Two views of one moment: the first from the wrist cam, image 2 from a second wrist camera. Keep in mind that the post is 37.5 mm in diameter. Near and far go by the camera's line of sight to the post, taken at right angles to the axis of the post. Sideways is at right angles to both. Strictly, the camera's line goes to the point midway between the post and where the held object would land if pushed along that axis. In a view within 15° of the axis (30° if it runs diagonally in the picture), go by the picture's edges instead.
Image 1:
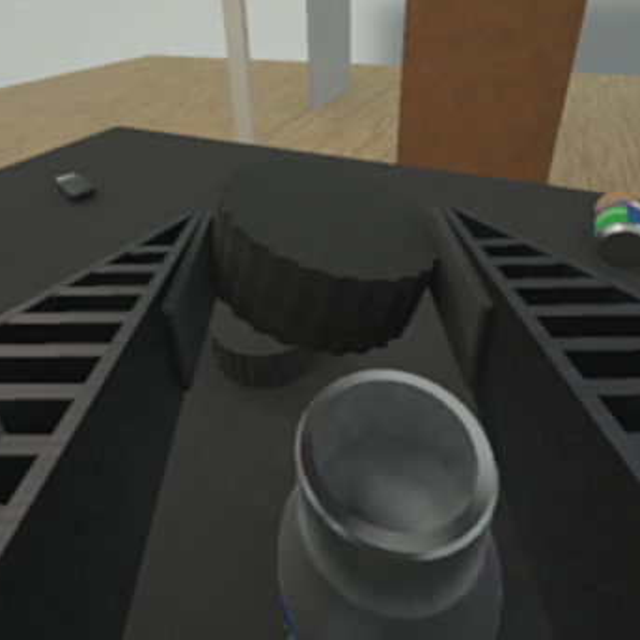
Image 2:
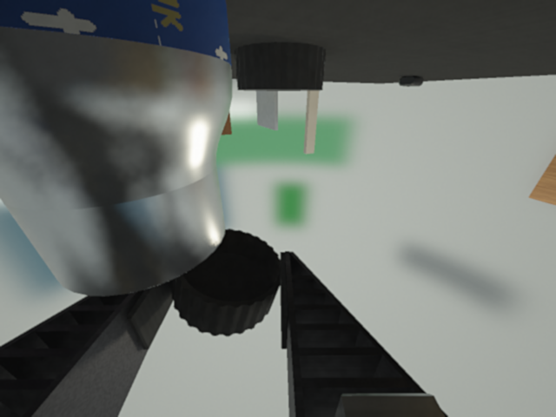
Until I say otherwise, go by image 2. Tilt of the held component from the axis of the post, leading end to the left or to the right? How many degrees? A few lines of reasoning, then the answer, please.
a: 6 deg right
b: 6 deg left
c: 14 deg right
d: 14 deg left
Leading end at (232, 259)
10 mm back along its center line: (228, 277)
If it were straight, that would be at (235, 277)
The difference has a component of 6.1 px to the left
At about 2.41 px/mm, that's 6.1 / 2.41 = 2.5 mm
Its back end leans asin(2.5 / 10) = 14° that way, so its leading end points to the right
=> c

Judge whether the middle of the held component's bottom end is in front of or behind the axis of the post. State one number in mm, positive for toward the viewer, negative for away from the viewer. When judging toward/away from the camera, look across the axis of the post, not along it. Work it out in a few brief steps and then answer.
Image 2: leading end at (232, 259), post at (153, 238)
Image 1: leading end at (311, 273), post at (393, 444)
Let g be the gap along the axis, d the offset away from image 2's camera, and s the offset to the right in image 2
s ≈ 21.8 mm
In image 2 it looks 18.1 mm out along the axis: 0.86 g - 0.51 d + 0.1 s = 18.1
In image 1 it looks 28.0 mm out along the axis: 0.59 g + 0.79 d + 0.16 s = 28.0
Solving: g = 25.6 mm, d = 11.9 mm
=> -11.9

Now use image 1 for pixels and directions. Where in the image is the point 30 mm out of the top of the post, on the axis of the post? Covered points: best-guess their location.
(402, 322)

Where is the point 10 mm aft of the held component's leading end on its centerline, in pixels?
(324, 233)

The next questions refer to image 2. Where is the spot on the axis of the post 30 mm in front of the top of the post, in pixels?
(178, 311)

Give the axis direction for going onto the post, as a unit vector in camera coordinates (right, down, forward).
[0.00, -0.88, -0.48]

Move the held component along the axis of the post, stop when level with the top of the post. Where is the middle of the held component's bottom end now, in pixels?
(225, 204)

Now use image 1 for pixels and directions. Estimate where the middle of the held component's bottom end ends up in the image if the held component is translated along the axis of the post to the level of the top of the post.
(314, 363)
